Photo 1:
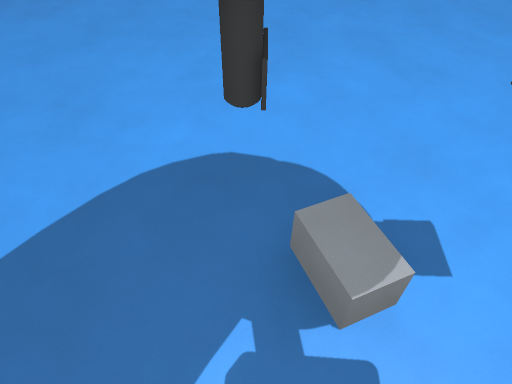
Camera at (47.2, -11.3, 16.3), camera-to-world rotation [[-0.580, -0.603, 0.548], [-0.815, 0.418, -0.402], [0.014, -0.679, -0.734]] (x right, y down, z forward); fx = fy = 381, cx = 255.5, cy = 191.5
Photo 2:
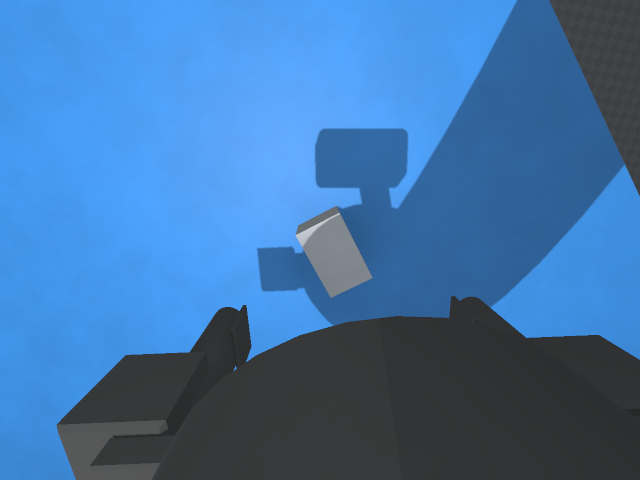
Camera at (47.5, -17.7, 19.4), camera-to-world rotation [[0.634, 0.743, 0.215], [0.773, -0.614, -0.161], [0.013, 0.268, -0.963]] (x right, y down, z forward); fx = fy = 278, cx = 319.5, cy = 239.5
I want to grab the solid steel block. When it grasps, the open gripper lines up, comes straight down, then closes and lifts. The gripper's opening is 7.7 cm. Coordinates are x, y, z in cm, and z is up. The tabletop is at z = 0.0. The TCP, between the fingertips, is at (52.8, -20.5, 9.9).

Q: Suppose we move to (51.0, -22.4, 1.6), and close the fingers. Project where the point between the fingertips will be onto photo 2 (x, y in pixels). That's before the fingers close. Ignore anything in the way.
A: (295, 251)

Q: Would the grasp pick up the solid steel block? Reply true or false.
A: false

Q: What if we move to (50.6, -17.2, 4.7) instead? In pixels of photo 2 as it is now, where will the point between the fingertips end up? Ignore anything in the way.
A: (361, 203)

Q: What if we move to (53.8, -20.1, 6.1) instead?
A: (358, 289)
